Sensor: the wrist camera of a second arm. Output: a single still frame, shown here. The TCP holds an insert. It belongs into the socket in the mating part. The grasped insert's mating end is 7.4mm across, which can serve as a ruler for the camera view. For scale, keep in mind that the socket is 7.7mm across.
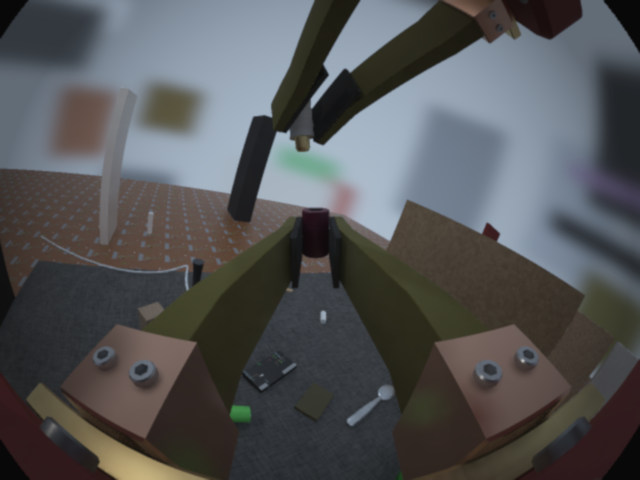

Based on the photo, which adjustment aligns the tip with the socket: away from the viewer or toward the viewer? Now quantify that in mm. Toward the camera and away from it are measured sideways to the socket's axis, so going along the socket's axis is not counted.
Hard to tell from this view: somewhere between 4.0 mm toward and 8.0 mm away. I'd look again from closer, or from another side.
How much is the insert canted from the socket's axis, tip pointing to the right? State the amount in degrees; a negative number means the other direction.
+5
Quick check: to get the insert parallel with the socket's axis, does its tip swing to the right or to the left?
left
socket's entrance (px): x=315, y=209
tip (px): x=303, y=151
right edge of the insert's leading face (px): x=308, y=150
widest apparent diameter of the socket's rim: 15 px
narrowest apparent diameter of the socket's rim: 3 px
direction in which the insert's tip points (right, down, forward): [0.09, 0.98, 0.20]
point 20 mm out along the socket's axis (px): x=315, y=170
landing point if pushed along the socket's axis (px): x=303, y=209
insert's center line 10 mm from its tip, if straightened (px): x=303, y=131
